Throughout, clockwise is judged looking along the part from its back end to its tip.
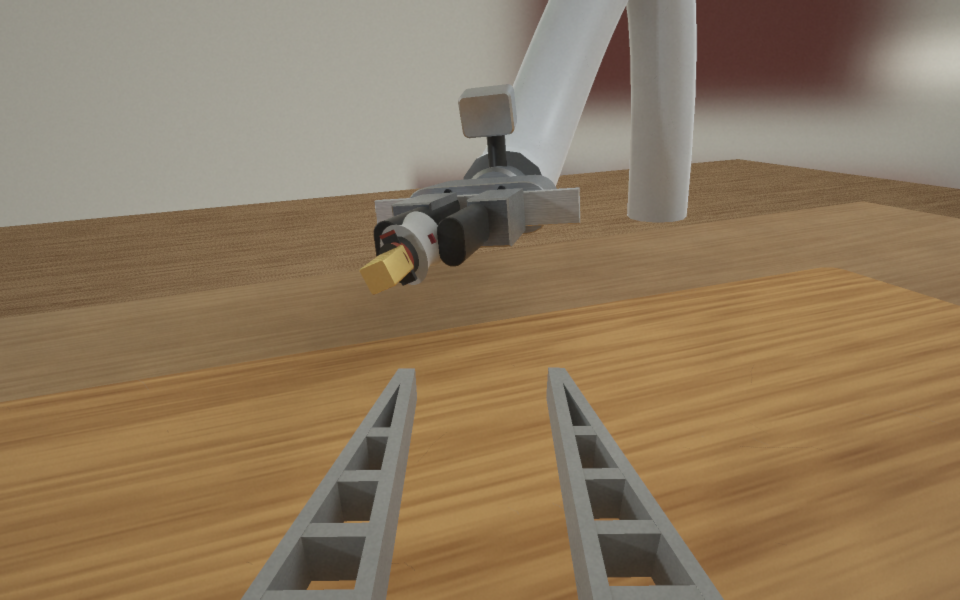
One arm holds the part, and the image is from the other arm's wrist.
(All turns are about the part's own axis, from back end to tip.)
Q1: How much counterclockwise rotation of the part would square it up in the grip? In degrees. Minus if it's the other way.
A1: 20

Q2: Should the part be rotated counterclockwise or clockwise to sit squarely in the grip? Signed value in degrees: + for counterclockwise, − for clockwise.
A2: 20
